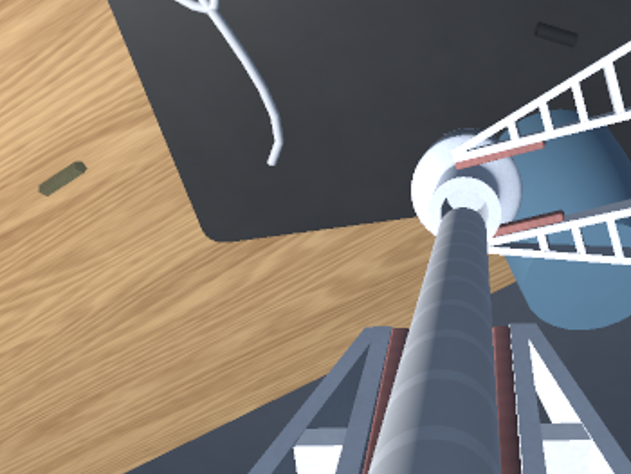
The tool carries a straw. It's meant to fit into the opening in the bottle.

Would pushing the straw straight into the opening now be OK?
Yes. It's lined up and straight, so guide it straight in.
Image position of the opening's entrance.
(464, 213)
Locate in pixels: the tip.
(462, 230)
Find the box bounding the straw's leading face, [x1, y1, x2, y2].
[438, 207, 486, 254]
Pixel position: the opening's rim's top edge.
(464, 189)
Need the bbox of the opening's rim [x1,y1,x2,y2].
[440, 189, 488, 237]
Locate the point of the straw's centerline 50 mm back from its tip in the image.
(453, 311)
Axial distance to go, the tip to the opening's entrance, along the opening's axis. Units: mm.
Can't tell exactly from nearly end-on: roughly 9 to 25 mm. A side view would help.
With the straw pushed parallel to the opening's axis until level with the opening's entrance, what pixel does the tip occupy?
(464, 213)
